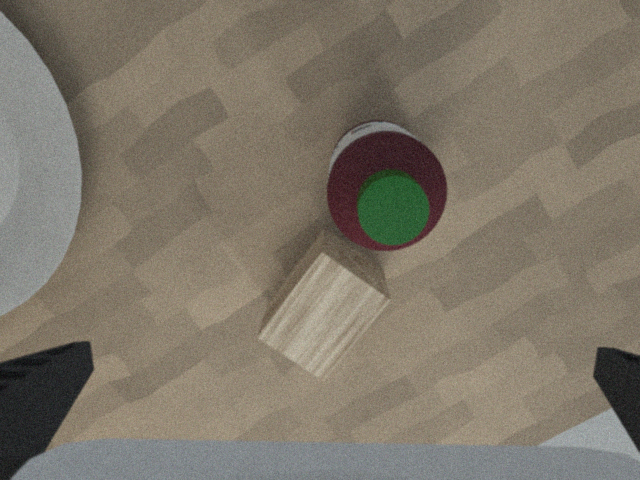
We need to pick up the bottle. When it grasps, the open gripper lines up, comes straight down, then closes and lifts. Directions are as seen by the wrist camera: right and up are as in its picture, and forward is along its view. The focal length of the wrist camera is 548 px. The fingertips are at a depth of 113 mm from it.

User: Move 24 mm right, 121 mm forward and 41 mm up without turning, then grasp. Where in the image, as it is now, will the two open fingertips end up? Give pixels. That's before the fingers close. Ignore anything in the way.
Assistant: (264, 201) and (507, 201)

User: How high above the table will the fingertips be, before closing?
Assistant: 90 mm

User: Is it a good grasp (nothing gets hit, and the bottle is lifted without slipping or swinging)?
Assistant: Yes
